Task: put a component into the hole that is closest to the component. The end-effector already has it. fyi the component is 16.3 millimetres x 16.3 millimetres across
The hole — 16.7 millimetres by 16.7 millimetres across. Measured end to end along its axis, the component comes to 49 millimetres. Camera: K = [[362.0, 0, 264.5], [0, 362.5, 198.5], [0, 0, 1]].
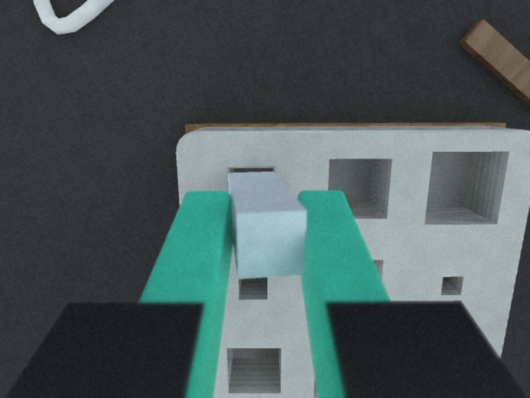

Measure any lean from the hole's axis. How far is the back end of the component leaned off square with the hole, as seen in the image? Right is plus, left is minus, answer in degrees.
8°
